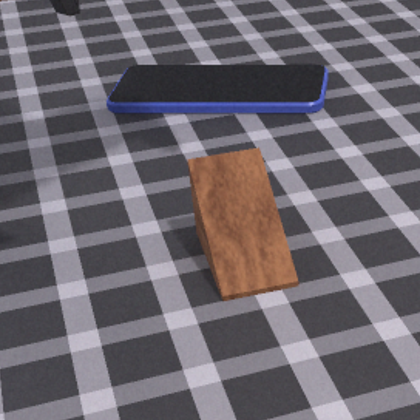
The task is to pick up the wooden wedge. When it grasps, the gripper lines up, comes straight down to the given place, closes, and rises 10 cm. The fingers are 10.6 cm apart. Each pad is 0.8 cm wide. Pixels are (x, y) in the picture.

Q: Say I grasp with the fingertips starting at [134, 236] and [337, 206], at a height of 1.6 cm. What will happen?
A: It's held firmly, and lifts cleanly.
